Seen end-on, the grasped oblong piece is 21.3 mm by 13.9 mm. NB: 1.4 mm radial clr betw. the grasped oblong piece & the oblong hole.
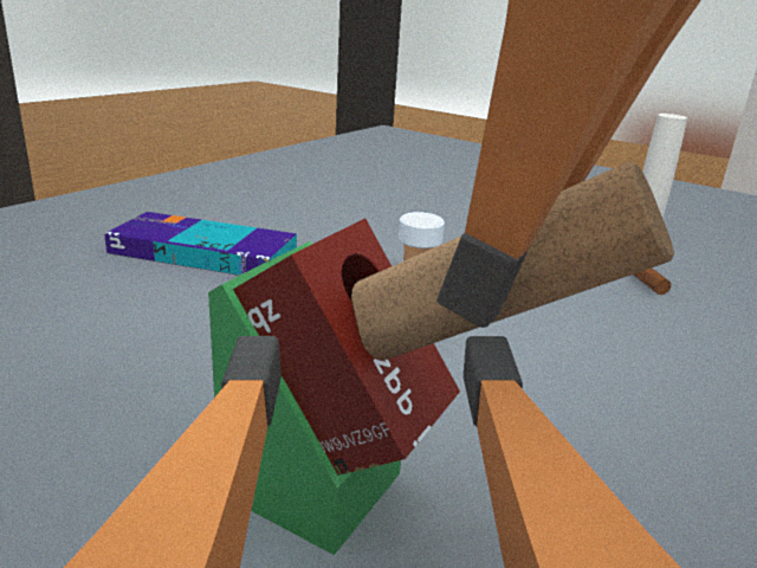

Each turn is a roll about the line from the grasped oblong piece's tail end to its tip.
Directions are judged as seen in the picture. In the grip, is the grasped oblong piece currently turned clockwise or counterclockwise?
Clockwise
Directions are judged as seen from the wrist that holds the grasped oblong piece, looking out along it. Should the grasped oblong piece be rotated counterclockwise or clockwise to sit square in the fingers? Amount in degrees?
Counterclockwise, 24.2°
